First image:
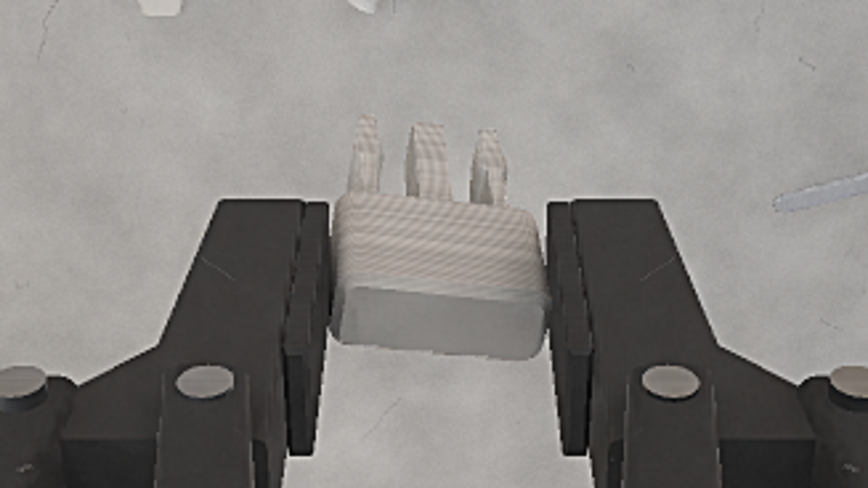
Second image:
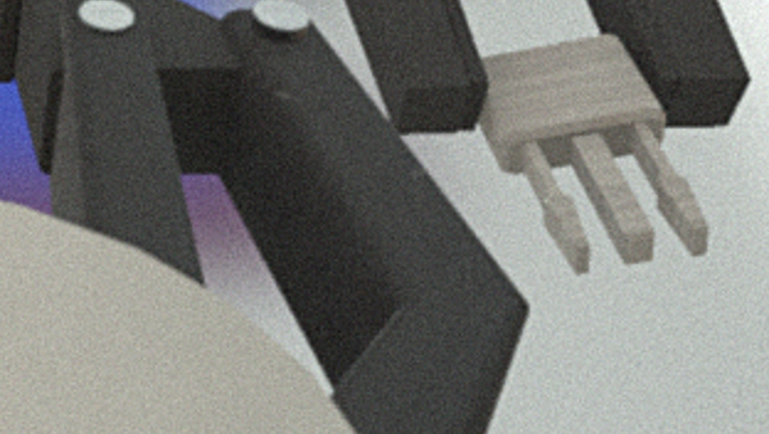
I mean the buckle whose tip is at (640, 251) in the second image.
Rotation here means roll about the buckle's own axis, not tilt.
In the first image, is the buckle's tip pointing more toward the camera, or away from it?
away

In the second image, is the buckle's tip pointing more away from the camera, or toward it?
toward

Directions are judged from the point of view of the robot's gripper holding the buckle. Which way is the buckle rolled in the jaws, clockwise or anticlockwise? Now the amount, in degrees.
clockwise, 10°

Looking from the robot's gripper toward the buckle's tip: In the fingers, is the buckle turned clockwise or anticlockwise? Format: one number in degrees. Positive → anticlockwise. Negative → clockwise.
-10
